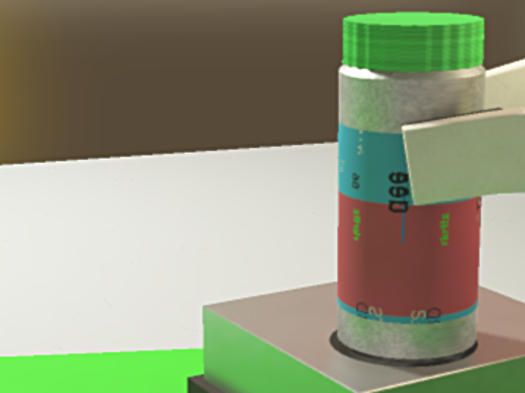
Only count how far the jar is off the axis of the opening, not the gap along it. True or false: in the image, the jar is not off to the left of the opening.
True
